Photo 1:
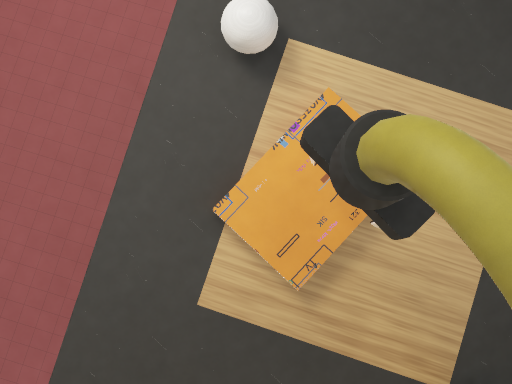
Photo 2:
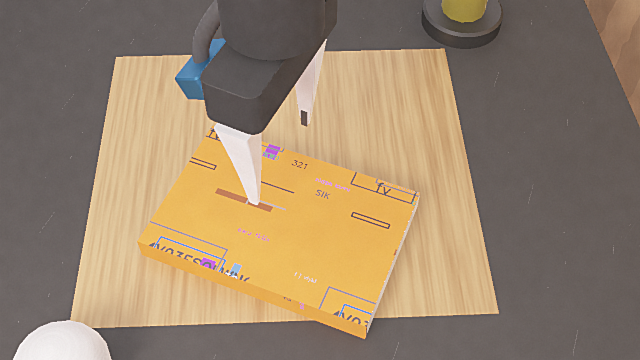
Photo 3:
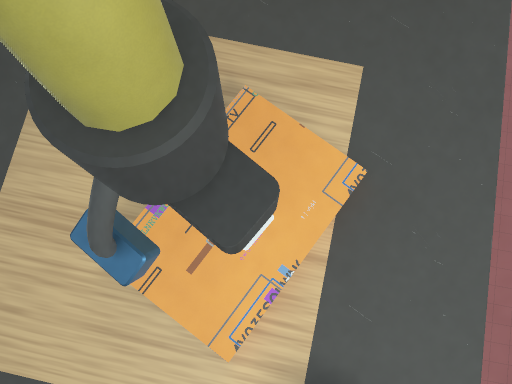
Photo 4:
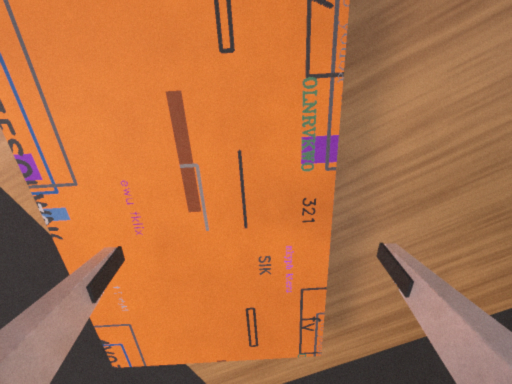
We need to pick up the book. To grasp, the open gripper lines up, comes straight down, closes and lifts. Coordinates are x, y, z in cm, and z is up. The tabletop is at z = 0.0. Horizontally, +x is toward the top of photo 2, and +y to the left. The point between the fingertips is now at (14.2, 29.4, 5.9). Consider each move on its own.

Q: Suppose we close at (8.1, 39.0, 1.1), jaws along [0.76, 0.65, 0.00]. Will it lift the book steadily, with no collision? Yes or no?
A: No

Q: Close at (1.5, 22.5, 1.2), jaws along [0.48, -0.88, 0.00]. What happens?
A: It slips out as the fingers close.

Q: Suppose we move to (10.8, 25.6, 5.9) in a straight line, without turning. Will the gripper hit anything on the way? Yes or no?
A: No

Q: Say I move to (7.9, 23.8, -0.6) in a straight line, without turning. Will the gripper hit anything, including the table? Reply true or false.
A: true
